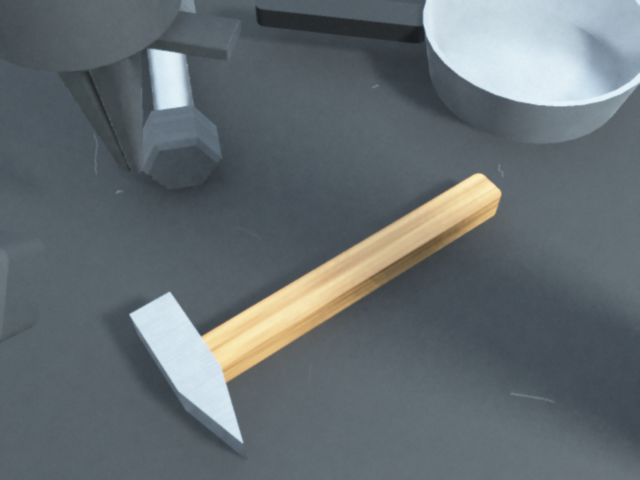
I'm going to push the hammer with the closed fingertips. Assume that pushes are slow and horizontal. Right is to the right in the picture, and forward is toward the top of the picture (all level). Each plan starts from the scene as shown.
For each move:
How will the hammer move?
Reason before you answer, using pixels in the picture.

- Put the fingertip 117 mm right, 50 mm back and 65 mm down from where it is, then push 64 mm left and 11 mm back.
Center of mass: (210, 353)
Path: (375, 326) to (247, 346)
The line of the push goes through the center of mass.
The fingertip meets that side 65° from head-on, so it slides along it, and the force ends up right of the center of mass.
That turns it counterclockwise.
Answer: It slides, and turns counterclockwise by about 15° (seen from above).

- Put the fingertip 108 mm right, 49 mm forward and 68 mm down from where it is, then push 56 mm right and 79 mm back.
Center of mass: (210, 353)
Path: (352, 179) to (461, 294)
Looking along the push, its line passes 125 mm left of the center of mass.
Pushing on the left turns it clockwise.
Answer: It slides, and turns clockwise by about 25° (seen from above).
